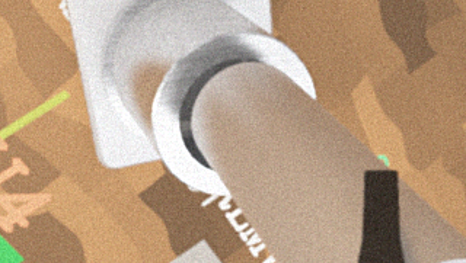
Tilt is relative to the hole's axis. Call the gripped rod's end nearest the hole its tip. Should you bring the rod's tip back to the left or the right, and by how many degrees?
The left, 3°
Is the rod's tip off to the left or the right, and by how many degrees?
The right, 3°
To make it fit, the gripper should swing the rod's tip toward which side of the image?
Left
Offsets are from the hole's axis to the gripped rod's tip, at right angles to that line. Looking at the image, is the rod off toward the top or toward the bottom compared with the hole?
It's off toward the top of the image.
